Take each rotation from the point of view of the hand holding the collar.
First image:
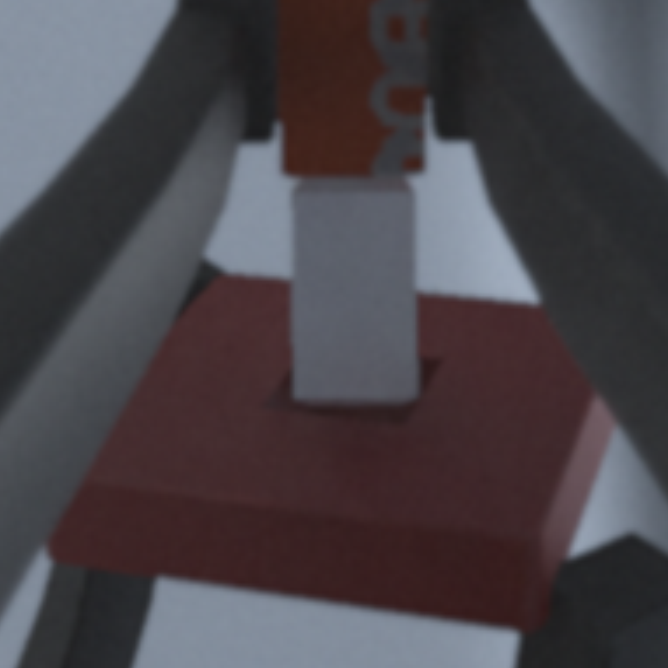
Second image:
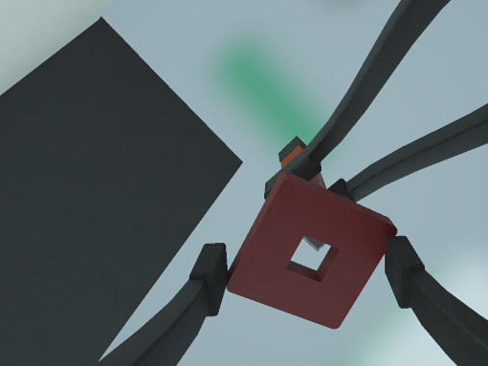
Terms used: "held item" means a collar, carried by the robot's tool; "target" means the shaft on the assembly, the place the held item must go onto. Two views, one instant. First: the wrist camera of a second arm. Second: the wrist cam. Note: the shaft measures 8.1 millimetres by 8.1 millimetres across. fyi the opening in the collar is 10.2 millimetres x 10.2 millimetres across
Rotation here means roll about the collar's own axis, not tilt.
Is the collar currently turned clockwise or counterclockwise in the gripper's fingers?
Clockwise

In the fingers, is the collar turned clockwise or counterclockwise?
Clockwise
